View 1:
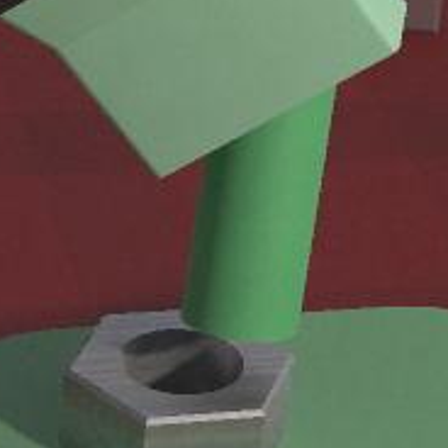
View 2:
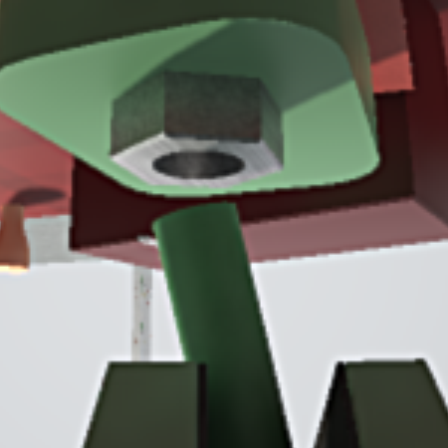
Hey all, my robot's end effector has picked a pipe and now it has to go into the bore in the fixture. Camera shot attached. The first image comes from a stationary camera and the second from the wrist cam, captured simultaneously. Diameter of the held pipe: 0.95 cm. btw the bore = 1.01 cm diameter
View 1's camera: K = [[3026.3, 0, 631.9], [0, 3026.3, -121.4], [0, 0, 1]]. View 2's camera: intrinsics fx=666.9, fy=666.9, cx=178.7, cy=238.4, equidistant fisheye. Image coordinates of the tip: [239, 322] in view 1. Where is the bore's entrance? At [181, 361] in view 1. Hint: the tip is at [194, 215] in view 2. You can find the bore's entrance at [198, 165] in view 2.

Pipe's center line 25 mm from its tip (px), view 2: [246, 435]
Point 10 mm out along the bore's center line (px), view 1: [192, 253]
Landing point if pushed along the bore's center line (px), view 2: [194, 177]
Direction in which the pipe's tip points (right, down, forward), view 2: [-0.22, -0.96, 0.18]
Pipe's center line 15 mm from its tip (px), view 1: [267, 143]
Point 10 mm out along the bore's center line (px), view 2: [198, 257]
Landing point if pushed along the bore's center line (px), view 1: [234, 370]

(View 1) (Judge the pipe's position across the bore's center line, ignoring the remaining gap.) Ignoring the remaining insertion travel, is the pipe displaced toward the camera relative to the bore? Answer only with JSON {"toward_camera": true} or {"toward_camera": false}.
{"toward_camera": true}

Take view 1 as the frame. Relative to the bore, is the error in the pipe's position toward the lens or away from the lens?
Toward the lens

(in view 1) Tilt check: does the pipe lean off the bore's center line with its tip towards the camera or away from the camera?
Towards

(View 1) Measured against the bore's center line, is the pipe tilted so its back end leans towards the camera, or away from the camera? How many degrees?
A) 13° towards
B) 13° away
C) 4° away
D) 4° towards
B
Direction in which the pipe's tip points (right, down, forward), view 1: [-0.17, 0.98, 0.14]

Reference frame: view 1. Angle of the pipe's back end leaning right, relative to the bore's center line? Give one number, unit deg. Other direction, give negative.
3
